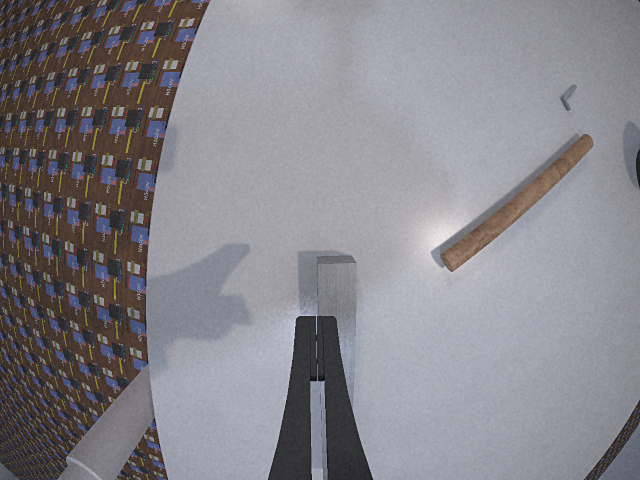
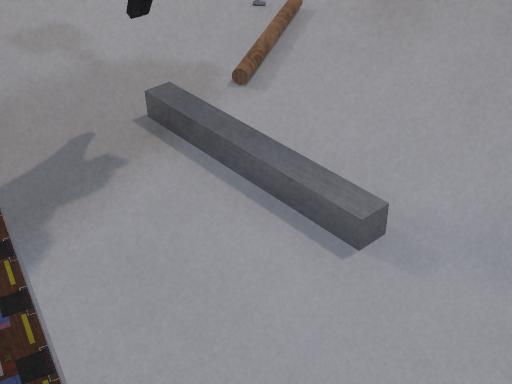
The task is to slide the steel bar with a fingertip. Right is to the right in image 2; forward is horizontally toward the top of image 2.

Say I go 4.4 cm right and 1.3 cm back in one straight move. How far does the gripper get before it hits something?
All the way
